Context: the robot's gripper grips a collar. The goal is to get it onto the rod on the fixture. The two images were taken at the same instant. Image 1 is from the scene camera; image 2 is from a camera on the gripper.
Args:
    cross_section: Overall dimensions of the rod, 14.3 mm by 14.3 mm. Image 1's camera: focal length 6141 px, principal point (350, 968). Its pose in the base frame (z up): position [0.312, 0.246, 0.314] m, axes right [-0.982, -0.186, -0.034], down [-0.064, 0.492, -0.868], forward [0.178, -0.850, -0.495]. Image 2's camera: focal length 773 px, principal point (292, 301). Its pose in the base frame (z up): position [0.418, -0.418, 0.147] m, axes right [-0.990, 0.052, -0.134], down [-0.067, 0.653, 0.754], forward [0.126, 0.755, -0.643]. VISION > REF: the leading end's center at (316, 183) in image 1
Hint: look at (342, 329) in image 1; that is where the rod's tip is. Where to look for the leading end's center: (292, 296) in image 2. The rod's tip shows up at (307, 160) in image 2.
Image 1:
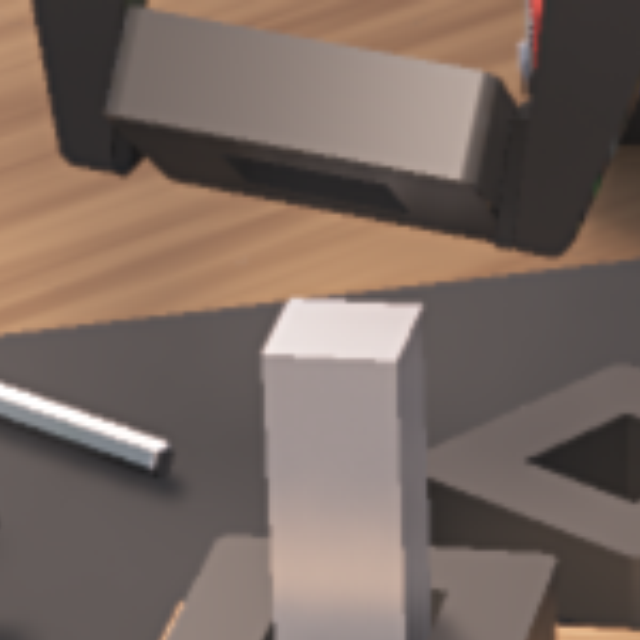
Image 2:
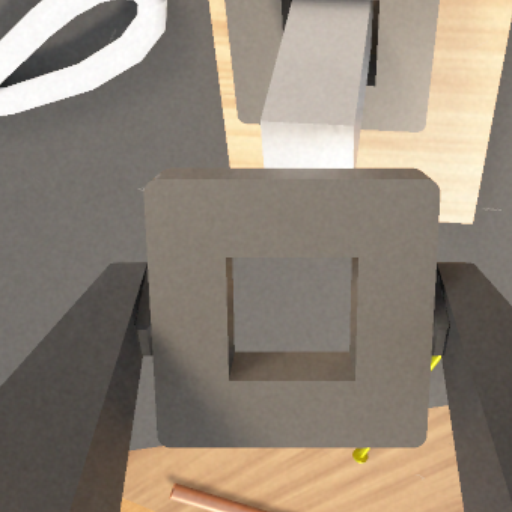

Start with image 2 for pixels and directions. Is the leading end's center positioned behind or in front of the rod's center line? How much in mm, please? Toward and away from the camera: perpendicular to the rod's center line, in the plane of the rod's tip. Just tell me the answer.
9.4 mm behind
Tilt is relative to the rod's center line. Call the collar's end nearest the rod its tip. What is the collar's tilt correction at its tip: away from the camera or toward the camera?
The tip needs 33.3° toward the camera.
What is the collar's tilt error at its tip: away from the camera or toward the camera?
The tip is off by 33.3° away from the camera.
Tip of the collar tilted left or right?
Left
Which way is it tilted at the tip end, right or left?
left
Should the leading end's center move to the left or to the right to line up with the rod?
left
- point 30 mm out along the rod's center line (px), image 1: (332, 62)
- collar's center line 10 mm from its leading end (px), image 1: (336, 88)
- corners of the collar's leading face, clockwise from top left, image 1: (100, 114), (474, 186), (520, 249), (168, 181)
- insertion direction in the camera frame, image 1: [0.03, 0.87, 0.49]
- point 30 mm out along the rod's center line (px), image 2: (280, 304)
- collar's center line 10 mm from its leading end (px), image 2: (292, 317)
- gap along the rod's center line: 20.4 mm
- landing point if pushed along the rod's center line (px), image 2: (308, 205)
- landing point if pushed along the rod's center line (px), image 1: (323, 365)
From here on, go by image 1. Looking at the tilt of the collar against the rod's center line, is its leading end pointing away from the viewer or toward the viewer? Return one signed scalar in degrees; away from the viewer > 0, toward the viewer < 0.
-30.5
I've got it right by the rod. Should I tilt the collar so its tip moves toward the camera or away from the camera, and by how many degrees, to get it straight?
Tip away from the camera, 30.5°
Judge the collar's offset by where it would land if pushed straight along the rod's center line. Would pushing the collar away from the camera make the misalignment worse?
No
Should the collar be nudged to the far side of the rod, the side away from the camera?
Yes
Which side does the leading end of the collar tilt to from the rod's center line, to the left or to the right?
left
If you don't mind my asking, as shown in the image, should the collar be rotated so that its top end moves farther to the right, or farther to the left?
Its top end should move 14.3° farther to the left.
